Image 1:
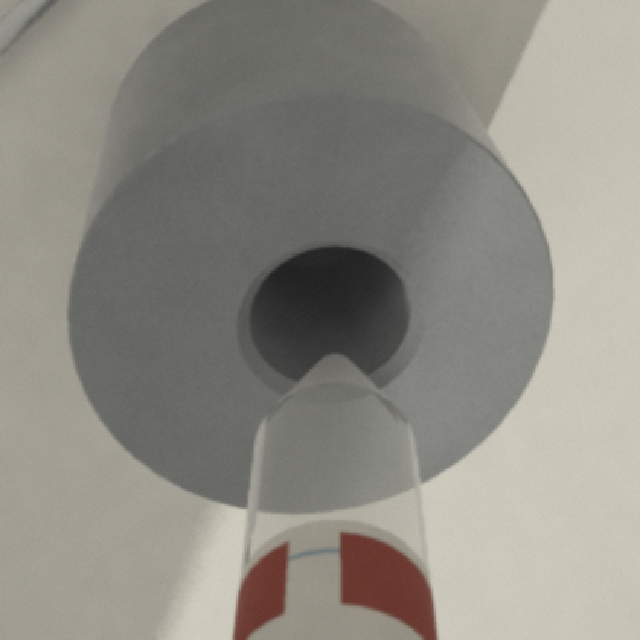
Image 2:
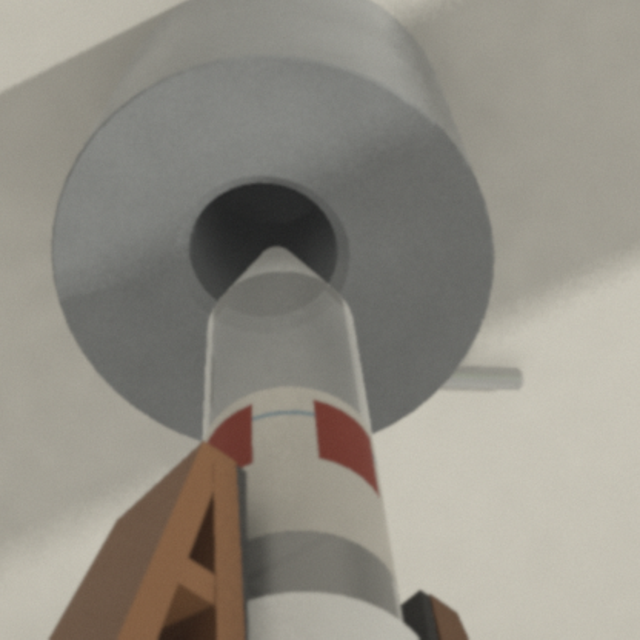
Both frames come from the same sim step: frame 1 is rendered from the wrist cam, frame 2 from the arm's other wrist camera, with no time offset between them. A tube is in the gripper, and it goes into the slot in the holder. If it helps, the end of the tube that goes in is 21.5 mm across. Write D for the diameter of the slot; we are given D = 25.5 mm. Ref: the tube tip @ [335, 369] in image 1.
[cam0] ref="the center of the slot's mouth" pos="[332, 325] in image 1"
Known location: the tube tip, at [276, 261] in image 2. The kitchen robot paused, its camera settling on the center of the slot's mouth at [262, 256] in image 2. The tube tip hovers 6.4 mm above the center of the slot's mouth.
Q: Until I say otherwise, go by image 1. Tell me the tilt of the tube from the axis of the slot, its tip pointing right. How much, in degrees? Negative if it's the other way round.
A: 6.0
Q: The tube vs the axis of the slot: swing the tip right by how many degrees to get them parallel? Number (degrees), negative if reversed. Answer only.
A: -6.0
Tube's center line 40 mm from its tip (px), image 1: [335, 568]
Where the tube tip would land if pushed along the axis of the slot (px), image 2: [277, 243]
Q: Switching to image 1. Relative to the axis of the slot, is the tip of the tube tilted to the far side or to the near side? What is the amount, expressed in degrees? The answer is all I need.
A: Far side, 2.8°
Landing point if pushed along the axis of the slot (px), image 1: [330, 344]
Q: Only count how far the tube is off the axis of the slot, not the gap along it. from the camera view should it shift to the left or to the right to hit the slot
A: to the right
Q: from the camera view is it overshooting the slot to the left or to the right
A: to the left
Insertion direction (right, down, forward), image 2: [0.06, -0.31, 0.95]
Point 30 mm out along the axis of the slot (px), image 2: [253, 352]
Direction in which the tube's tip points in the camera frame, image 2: [0.00, -0.40, 0.92]
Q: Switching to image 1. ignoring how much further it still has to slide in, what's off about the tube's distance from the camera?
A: it's too far
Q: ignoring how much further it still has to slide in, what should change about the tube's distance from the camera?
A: make it closer
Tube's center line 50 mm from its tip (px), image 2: [290, 489]
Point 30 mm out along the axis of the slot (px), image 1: [357, 454]
